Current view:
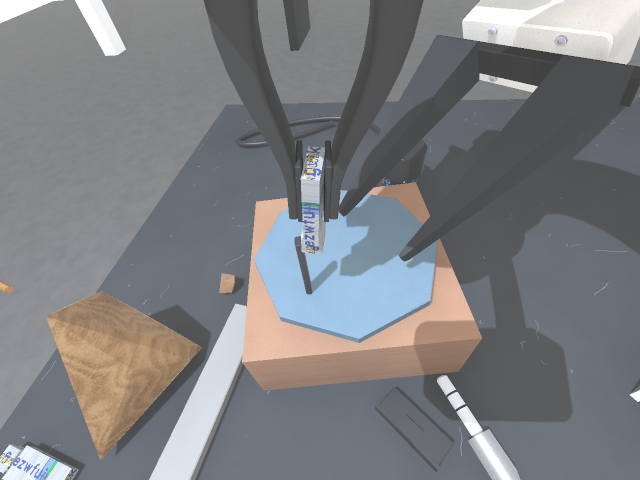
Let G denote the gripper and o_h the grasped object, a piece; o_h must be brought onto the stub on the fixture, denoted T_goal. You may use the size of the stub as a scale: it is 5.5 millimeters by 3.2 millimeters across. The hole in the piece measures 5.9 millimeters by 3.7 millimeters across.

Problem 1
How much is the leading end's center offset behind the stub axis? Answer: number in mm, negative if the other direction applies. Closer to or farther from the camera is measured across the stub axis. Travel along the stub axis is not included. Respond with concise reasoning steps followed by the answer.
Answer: Leading end at (313, 243), stub at (298, 240)
Gap along the axis ≈ 0.8 mm
Pushed straight on, it lands at (313, 244)
Its miss has a component of 6.7 px toward the viewer
Scale that way ≈ 1.78 px/mm
Offset = 6.7 / 1.78 = 3.8 mm
So: -3.8
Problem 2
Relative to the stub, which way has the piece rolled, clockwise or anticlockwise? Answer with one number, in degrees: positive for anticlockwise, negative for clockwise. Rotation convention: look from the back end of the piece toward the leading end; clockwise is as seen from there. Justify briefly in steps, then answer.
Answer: Across its leading end, its midline runs from (303, 242) to (323, 244)
Matched to the stub, that would run from (303, 243) to (323, 242)
So it's rolled about 11° clockwise
So: -11
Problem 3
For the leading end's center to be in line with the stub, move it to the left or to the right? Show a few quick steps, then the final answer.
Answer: Leading end at (313, 243), stub at (298, 240)
Gap along the axis ≈ 0.8 mm
Pushed straight on, it lands at (313, 244)
Its miss has a component of 14.6 px to the right
Scale that way ≈ 2.34 px/mm
Offset = 14.6 / 2.34 = 6.2 mm
So: left
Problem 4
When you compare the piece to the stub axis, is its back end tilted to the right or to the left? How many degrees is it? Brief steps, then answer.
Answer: Leading end at (313, 243)
30 mm back along its center line: (313, 192)
If it were straight, that would be at (304, 188)
The difference has a component of 8.0 px to the right
At about 2.86 px/mm, that's 8.0 / 2.86 = 2.8 mm
Its back end leans asin(2.8 / 30) = 5° that way, so its leading end points to the left
So: right, 5°
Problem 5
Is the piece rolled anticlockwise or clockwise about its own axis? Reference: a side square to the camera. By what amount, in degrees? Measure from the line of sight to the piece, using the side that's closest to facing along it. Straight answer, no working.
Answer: clockwise, 8°
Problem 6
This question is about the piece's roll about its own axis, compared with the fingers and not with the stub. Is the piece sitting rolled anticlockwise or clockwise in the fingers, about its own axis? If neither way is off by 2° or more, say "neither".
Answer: clockwise
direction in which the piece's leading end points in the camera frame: [0.00, 0.61, 0.80]
